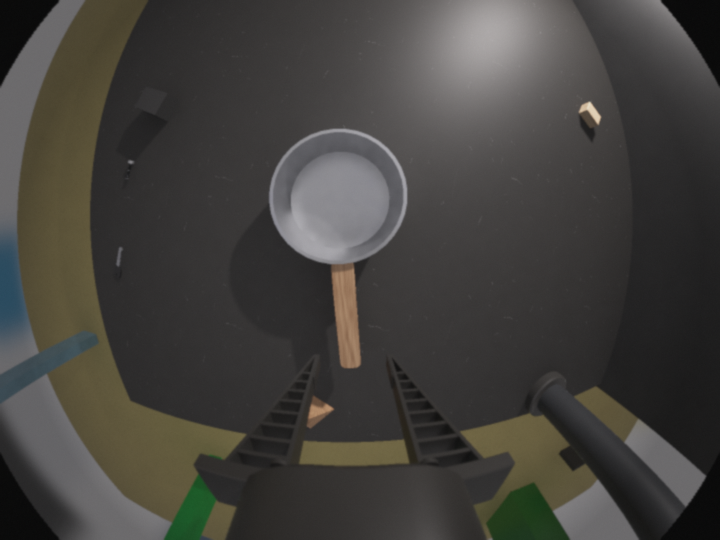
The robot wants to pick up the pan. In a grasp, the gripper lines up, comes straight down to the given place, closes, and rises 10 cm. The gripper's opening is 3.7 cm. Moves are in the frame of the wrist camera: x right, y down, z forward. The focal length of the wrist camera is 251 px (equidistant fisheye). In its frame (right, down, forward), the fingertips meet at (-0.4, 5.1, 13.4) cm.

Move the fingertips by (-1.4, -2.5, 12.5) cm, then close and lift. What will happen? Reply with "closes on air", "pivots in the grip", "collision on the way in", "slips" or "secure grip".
pivots in the grip

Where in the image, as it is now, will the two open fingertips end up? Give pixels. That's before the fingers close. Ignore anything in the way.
(324, 294) and (360, 295)

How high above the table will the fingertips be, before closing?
3.4 cm
